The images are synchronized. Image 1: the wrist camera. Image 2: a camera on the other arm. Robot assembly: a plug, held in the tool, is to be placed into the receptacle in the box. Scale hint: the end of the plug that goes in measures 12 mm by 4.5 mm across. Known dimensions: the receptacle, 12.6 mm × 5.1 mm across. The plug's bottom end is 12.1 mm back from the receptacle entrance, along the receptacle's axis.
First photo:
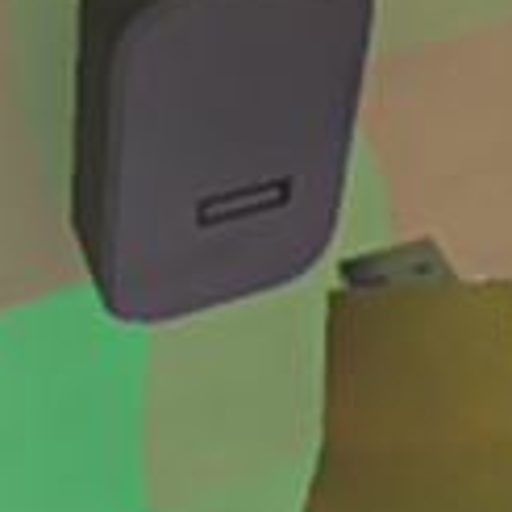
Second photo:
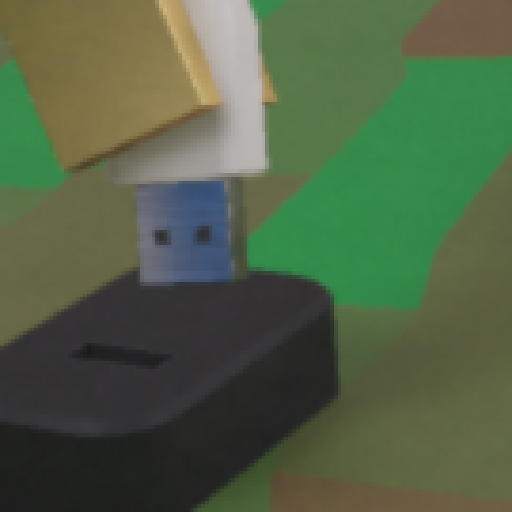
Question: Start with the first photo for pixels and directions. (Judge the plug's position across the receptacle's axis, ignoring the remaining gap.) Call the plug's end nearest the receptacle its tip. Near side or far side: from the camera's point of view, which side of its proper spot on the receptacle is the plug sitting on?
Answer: Far side

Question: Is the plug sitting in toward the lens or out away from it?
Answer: out

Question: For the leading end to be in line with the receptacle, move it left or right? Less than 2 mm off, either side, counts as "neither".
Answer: left

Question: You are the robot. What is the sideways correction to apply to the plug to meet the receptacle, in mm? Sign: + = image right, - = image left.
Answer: -11 mm

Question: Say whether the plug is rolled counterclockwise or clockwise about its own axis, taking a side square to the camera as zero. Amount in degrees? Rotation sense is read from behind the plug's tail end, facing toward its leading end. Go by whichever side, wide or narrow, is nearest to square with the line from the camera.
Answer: clockwise, 21.9°

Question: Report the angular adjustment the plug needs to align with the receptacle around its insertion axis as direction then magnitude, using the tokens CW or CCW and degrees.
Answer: CW 6.5

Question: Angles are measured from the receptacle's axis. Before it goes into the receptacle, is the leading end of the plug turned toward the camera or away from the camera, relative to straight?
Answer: away

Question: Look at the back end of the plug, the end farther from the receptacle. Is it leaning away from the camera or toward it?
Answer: Toward it

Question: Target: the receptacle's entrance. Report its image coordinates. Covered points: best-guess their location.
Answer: x=245, y=201

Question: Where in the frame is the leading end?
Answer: x=385, y=263

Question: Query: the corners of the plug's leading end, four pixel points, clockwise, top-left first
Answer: x=336, y=260, x=430, y=234, x=432, y=265, x=338, y=292

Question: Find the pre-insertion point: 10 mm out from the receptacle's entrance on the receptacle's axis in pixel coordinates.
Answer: x=278, y=263

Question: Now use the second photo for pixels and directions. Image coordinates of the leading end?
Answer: x=194, y=283

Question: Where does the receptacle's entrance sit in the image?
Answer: x=120, y=356

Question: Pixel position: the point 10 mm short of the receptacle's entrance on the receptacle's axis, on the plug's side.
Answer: x=113, y=279

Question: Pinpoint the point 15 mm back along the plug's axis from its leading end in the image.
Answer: x=185, y=154

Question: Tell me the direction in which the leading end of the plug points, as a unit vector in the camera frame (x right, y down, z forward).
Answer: [0.07, 1.00, -0.05]

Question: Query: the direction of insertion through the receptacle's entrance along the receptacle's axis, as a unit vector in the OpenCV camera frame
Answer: [0.06, 0.97, 0.24]

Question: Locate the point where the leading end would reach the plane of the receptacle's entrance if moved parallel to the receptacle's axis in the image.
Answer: x=202, y=380

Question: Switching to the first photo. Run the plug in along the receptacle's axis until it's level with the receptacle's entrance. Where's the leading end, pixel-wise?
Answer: x=341, y=192
